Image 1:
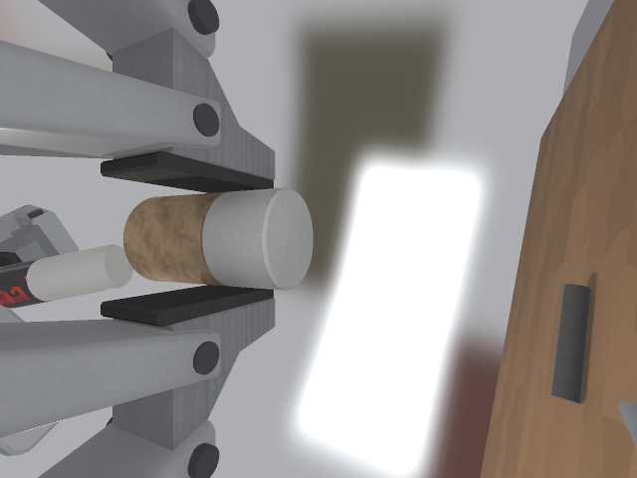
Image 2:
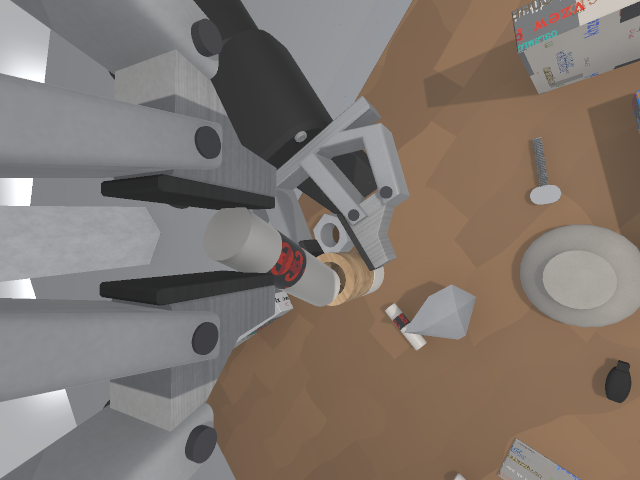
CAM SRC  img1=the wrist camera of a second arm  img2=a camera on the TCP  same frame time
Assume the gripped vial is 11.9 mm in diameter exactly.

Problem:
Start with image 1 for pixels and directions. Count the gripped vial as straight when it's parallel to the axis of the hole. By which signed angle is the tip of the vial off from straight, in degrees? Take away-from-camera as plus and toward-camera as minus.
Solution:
+17.1°
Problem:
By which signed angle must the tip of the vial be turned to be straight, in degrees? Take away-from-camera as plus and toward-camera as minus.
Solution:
-17.1°
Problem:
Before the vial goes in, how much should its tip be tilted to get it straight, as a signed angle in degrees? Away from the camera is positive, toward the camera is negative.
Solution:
-17.1°
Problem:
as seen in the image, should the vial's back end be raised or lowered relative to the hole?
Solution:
it should be raised.
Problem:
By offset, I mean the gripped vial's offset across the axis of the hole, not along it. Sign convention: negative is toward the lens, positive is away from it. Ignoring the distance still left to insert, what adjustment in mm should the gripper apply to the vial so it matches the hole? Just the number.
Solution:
-4.9
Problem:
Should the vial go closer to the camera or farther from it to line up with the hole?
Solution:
Closer
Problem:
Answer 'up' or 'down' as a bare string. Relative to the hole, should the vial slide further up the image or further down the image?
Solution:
up
